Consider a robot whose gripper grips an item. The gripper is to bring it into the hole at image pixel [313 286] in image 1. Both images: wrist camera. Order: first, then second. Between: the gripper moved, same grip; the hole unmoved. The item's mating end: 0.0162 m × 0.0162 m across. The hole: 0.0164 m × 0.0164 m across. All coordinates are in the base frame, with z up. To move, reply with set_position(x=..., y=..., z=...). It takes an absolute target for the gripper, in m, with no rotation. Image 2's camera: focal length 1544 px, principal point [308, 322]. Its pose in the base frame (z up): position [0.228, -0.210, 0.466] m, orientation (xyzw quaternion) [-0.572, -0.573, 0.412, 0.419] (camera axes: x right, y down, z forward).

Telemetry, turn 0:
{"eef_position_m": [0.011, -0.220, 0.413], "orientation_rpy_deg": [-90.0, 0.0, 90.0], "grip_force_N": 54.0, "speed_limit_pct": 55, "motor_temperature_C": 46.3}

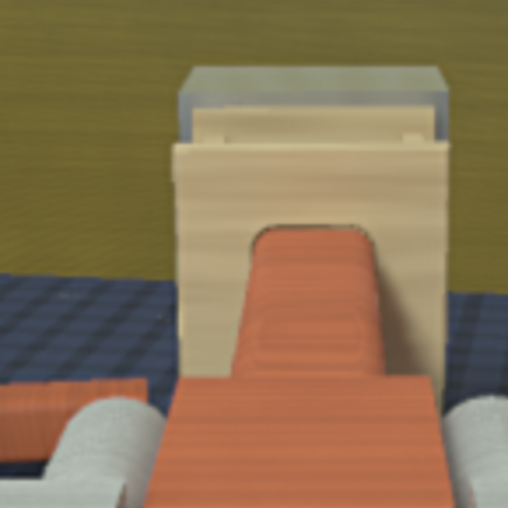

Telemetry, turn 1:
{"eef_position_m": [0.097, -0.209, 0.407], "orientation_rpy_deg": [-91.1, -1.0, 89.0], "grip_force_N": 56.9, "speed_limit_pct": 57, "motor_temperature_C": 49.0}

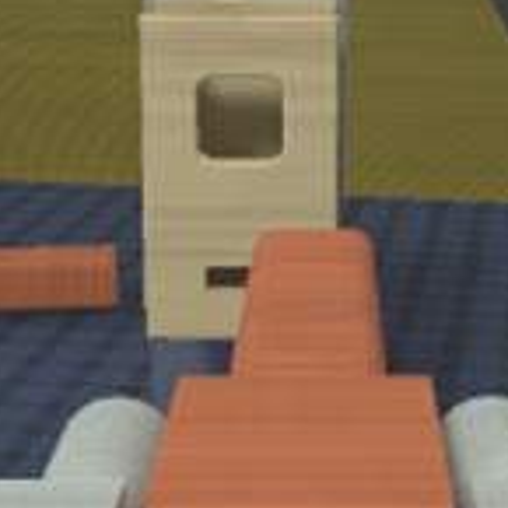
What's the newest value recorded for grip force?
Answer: 56.9 N
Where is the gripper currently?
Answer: [0.097, -0.209, 0.407]
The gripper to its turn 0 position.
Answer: set_position(x=0.011, y=-0.220, z=0.413)
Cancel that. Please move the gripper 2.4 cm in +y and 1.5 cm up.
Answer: set_position(x=0.097, y=-0.185, z=0.422)
